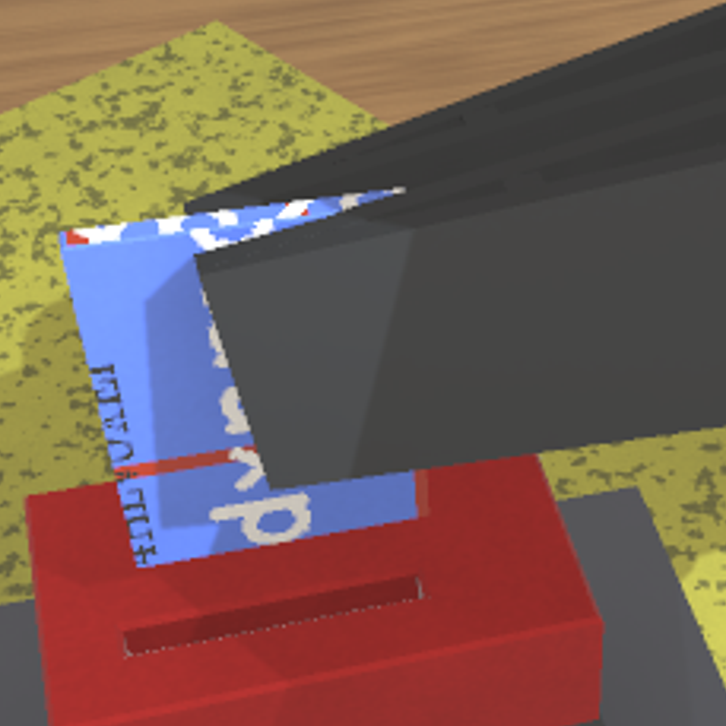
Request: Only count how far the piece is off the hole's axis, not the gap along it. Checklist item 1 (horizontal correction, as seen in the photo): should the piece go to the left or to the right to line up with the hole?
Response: Left
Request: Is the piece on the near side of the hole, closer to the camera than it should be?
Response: No
